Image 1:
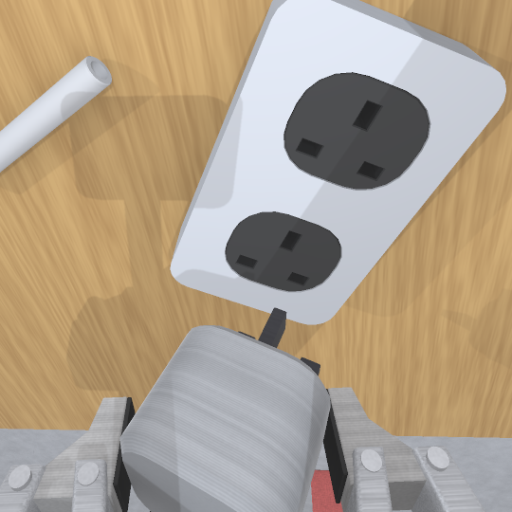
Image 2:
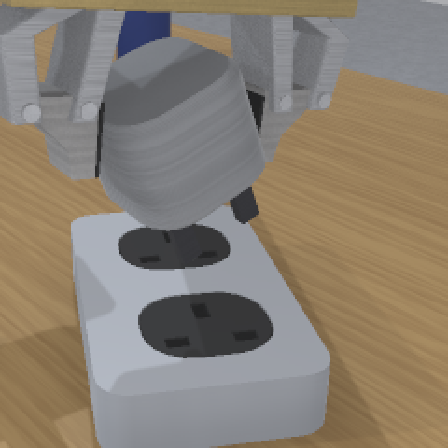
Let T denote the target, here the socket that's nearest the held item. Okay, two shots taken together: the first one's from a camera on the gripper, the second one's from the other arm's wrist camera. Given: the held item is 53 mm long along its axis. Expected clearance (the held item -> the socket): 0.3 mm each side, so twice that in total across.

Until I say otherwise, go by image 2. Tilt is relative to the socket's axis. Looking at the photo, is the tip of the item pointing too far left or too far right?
It's pointing too far right.
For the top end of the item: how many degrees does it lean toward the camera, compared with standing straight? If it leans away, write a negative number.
+14°
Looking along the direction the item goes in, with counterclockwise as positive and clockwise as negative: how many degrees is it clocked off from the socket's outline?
21°
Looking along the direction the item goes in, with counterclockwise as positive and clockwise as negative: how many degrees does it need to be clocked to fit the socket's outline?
-21°
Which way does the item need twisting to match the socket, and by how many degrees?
Clockwise, 21°
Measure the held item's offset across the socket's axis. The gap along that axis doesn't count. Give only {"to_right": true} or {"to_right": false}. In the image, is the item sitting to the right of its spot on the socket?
{"to_right": false}
